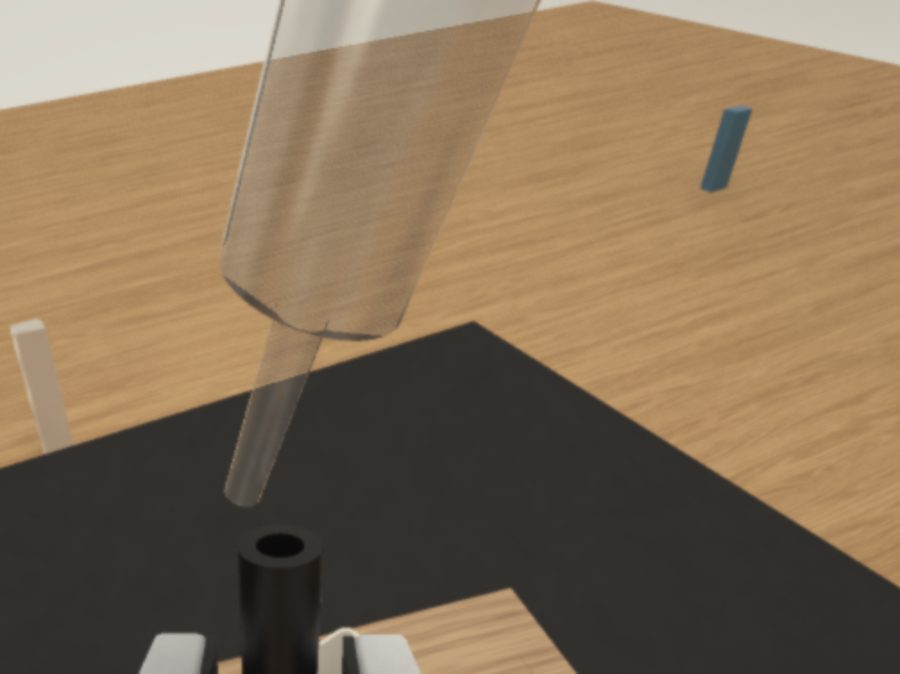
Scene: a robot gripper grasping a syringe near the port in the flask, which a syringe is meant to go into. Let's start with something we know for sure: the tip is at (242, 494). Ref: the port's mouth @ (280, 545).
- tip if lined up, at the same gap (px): (280, 492)
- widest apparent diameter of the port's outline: 49 px
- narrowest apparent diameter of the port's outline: 25 px
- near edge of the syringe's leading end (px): (240, 506)
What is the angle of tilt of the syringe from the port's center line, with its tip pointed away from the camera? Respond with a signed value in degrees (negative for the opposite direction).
14.7
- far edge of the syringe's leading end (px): (243, 482)
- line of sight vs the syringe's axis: 49.9 degrees
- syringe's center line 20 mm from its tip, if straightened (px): (236, 293)
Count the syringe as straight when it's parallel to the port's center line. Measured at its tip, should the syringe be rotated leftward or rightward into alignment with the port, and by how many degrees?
Rightward, 15.7°
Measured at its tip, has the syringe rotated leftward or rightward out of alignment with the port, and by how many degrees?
Leftward, 15.7°
